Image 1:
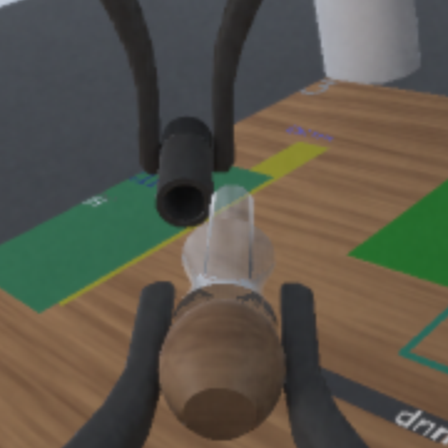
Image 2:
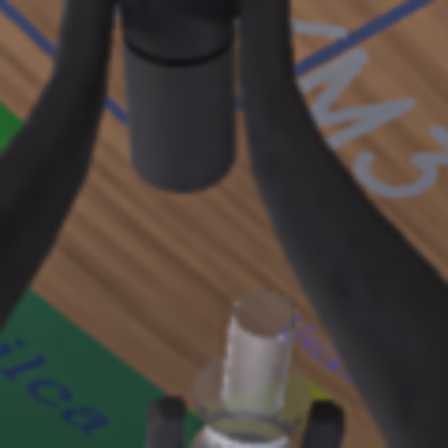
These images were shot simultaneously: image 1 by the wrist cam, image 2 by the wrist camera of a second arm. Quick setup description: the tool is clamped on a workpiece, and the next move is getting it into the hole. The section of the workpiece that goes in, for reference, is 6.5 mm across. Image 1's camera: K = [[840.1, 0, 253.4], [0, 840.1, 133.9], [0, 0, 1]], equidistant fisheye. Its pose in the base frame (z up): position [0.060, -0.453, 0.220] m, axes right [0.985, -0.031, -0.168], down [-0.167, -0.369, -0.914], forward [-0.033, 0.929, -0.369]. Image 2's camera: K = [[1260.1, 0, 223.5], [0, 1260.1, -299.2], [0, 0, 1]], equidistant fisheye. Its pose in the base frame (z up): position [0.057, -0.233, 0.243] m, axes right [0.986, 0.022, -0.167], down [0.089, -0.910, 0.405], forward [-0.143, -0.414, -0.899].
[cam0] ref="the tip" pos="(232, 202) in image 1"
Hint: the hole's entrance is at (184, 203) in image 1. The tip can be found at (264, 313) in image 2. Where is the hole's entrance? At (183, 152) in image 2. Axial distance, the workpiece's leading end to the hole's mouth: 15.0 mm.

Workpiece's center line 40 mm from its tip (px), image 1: (222, 368)
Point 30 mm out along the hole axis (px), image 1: (181, 309)
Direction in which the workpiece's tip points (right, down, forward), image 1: [0.01, -0.41, 0.91]
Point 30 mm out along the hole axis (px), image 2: (189, 318)
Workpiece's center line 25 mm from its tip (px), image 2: (246, 433)
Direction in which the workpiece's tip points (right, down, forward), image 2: [0.06, -0.89, -0.45]
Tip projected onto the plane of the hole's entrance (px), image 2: (268, 226)
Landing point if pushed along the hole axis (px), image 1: (229, 157)
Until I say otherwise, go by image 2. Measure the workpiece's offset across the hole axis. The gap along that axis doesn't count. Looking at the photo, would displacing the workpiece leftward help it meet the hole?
Yes
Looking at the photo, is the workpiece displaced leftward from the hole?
No
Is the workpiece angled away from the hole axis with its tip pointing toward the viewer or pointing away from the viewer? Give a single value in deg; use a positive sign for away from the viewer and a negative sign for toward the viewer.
2
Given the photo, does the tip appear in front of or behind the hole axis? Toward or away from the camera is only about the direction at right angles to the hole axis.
In front
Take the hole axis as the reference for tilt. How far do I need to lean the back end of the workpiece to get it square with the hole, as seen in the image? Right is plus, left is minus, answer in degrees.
3°
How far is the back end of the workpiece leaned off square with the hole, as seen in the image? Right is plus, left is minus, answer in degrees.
-3°
